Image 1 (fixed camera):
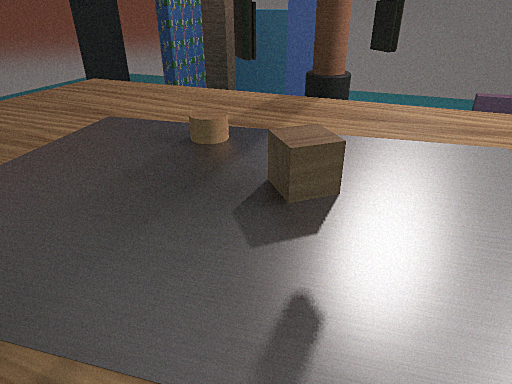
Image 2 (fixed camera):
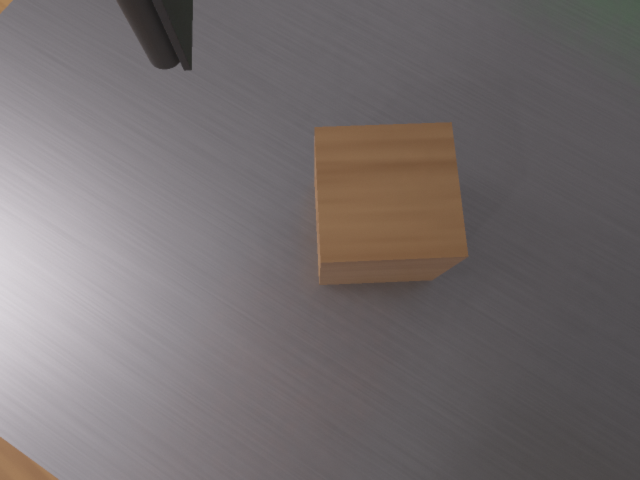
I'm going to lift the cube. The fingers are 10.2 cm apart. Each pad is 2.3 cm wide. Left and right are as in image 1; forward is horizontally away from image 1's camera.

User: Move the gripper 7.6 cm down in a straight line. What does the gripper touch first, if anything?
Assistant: Nothing
